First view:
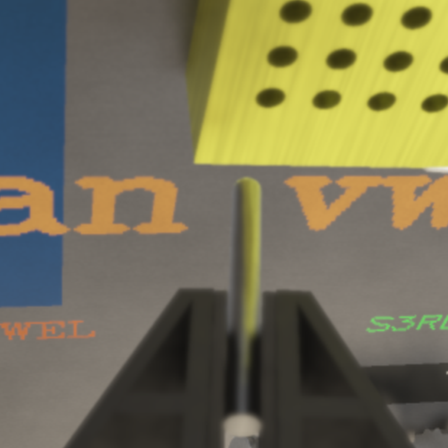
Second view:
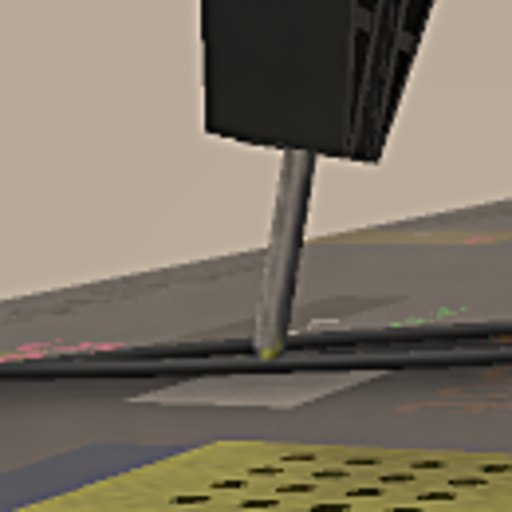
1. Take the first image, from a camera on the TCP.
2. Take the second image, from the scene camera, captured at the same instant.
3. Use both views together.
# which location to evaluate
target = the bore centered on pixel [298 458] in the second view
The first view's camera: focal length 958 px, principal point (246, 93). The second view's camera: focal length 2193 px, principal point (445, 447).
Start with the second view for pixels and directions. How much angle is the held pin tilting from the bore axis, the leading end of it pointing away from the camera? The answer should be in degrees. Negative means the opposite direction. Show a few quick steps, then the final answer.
If it were straight, the held pin would be seen about 82° from end-on
It's seen about 87° from end-on
Its rear end leans 87 - 82 = 5° further from the camera, so its leading end points nearer to the camera
So: -5

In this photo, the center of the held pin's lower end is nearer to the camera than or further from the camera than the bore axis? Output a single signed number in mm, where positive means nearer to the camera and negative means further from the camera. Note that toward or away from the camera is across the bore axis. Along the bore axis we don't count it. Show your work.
The second view: leading end at (267, 360), bore at (298, 458)
The first view: leading end at (246, 182), bore at (270, 97)
Let g be the gap along the axis, d the offset away from the second view's camera, and s the offset to the right in the second view
s ≈ -3.3 mm
In the second view it looks 12.2 mm out along the axis: 0.98 g + 0.18 d = 12.2
In the first view it looks -5.5 mm across the axis (right is positive): -0.98 d - 0.17 s = -5.5
Solving: g = 11.3 mm, d = 6.2 mm
So: -6.2

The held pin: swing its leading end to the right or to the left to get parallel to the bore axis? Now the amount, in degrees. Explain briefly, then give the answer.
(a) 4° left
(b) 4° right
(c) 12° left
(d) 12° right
Leading end at (267, 360)
20 mm back along its center line: (292, 200)
If it were straight, that would be at (260, 198)
The difference has a component of 32.6 px to the right
At about 8.18 px/mm, that's 32.6 / 8.18 = 4.0 mm
Its rear end leans asin(4.0 / 20) = 12° that way, so its leading end points to the left
So: d
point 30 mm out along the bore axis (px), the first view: (302, 272)
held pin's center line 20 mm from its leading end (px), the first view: (244, 291)
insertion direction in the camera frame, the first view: [-0.12, -0.74, 0.66]
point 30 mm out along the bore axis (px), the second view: (288, 211)
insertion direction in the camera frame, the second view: [0.03, 0.98, 0.17]
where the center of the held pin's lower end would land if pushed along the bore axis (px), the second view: (271, 450)
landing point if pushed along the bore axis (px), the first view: (238, 123)

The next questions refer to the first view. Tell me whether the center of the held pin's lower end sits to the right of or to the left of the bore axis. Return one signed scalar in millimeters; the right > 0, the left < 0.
-5.4

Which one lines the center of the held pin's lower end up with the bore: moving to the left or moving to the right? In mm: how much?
5.4 mm right
